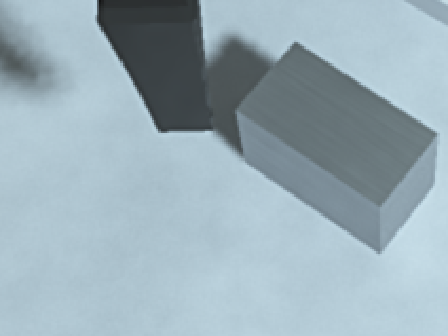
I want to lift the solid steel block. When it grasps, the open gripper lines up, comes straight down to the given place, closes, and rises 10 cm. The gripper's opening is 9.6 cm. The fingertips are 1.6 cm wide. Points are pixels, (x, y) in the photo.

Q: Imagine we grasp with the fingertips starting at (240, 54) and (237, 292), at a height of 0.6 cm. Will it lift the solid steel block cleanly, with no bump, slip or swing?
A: No.
